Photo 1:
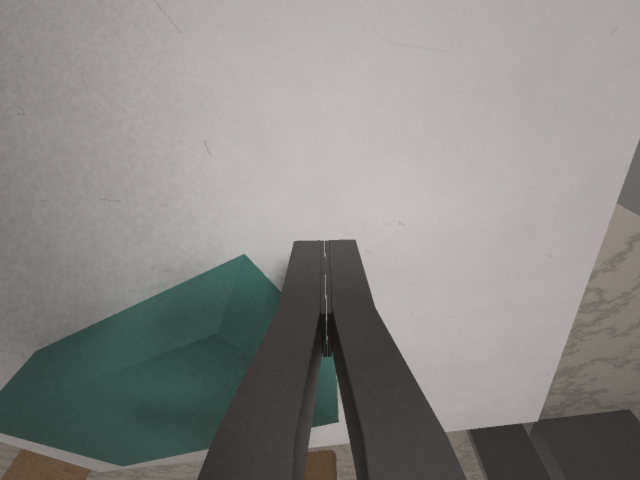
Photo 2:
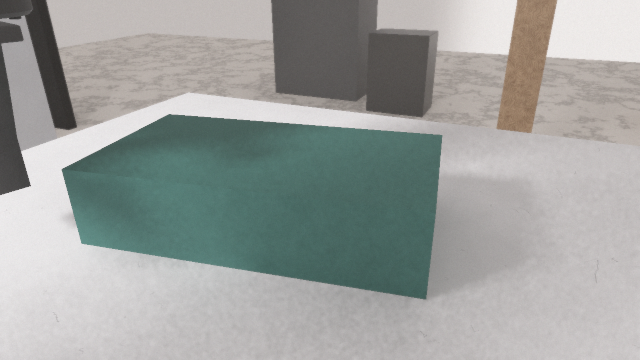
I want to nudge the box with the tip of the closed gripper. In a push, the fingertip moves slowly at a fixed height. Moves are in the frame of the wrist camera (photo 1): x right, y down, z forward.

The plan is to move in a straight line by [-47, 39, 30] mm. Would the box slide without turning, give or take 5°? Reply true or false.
true

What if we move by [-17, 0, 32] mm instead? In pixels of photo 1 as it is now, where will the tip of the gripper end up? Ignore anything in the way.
[286, 257]

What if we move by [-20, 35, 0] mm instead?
[268, 363]

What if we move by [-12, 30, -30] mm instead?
[275, 398]

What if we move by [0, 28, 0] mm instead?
[325, 342]

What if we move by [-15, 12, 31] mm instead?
[290, 283]
